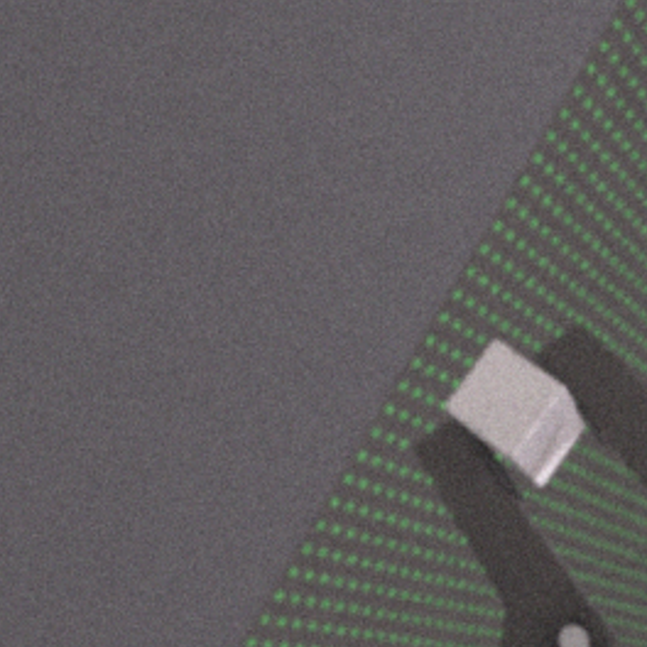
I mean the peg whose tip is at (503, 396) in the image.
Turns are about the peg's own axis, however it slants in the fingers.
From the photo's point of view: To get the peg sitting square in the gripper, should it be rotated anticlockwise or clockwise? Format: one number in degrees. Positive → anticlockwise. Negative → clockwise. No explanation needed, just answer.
-16.8

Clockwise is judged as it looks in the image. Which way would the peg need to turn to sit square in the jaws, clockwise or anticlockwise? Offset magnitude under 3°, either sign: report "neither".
clockwise
